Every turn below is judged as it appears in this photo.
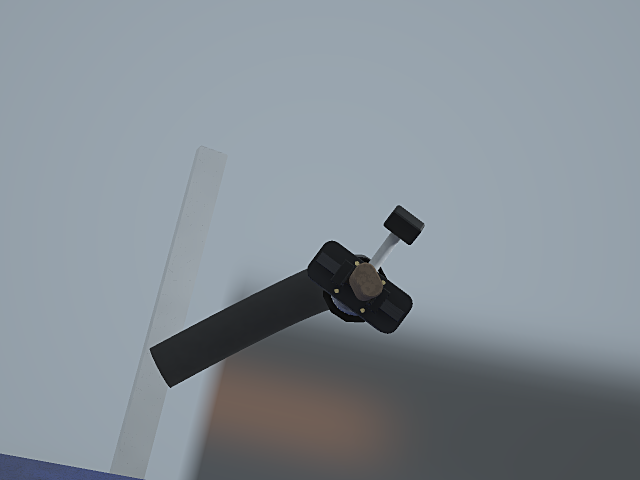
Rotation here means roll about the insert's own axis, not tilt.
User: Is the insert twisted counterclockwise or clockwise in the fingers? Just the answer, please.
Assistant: Clockwise
